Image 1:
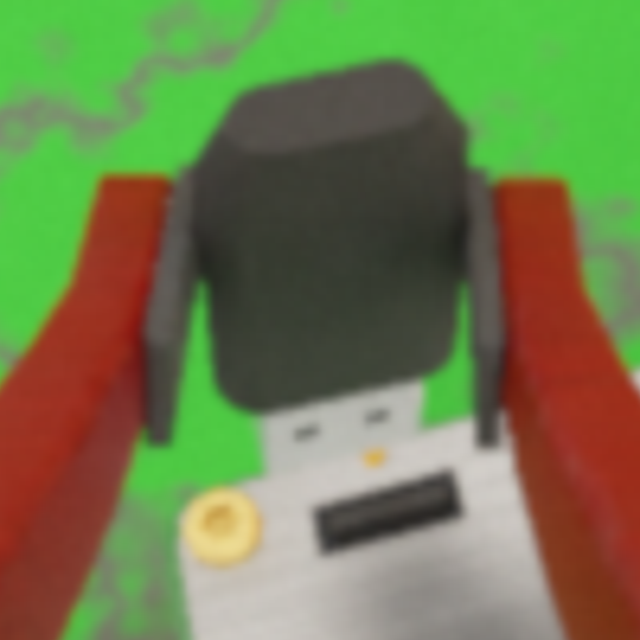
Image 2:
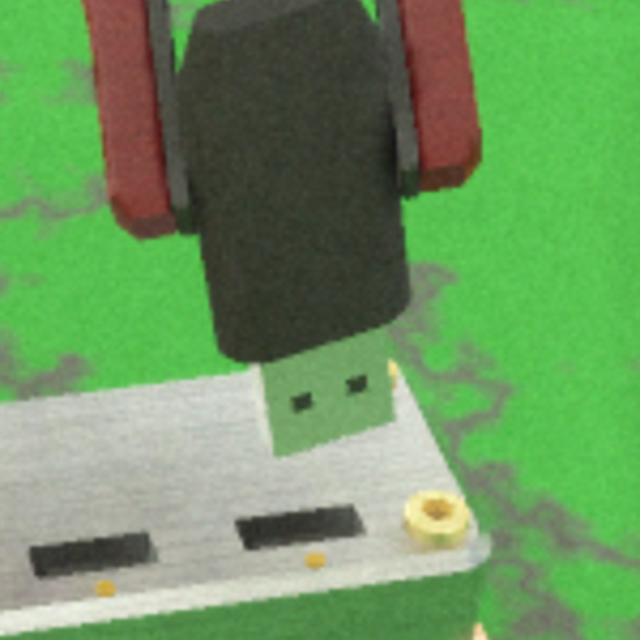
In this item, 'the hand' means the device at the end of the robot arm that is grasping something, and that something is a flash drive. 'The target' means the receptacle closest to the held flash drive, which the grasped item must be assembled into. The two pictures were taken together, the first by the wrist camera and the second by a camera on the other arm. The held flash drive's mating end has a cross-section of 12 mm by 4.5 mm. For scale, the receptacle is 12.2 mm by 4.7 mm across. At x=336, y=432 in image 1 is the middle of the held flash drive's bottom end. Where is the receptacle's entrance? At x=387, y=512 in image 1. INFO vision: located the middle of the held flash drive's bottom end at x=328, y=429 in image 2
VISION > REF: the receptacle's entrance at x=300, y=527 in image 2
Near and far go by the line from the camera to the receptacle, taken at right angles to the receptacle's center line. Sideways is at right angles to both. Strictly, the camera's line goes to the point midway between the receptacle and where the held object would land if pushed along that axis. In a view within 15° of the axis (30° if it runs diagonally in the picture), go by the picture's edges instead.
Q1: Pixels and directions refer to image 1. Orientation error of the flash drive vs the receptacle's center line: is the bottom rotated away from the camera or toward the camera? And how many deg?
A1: 6° away

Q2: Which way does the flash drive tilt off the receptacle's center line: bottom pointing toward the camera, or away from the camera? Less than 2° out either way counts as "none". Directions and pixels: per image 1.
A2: away

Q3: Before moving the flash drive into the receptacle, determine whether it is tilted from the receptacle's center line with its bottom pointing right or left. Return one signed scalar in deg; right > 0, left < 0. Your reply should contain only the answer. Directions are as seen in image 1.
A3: -10

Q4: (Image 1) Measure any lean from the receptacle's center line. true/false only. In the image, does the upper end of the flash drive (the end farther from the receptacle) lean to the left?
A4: false

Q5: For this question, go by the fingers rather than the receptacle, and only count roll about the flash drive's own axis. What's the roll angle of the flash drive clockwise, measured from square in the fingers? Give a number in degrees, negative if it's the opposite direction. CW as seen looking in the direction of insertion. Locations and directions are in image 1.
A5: -15

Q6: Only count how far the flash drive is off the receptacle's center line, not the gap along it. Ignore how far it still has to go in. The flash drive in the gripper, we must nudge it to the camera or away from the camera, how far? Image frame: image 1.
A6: To the camera, 1.0 mm.

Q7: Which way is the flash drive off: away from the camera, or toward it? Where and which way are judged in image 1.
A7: away
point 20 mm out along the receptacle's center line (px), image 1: x=334, y=389
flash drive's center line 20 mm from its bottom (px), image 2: x=303, y=251
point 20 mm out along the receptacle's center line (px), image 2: x=320, y=362
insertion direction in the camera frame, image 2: [0.02, 0.69, 0.72]
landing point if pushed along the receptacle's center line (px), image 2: x=315, y=531
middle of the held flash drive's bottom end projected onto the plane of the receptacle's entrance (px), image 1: x=369, y=508

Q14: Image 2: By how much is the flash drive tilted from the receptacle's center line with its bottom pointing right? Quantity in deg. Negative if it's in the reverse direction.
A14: 12

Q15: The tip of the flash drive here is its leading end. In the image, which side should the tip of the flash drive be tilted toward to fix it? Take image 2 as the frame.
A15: Left
